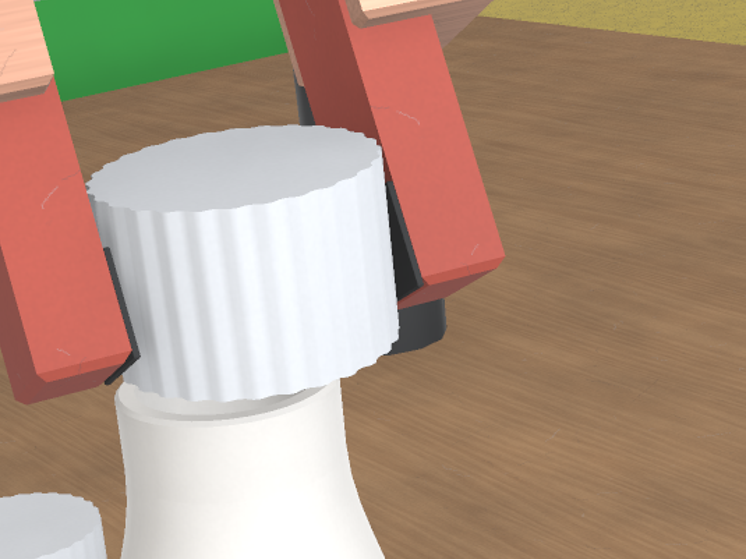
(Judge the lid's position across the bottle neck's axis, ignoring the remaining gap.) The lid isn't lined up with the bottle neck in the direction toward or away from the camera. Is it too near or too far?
Too near
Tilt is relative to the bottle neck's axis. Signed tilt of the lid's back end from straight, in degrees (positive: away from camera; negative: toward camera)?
-2°
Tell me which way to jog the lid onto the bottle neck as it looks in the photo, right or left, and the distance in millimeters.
Left, 5 millimeters
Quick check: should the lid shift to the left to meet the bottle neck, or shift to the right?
It should shift to the left.
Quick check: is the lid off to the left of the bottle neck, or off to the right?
It's off to the right.
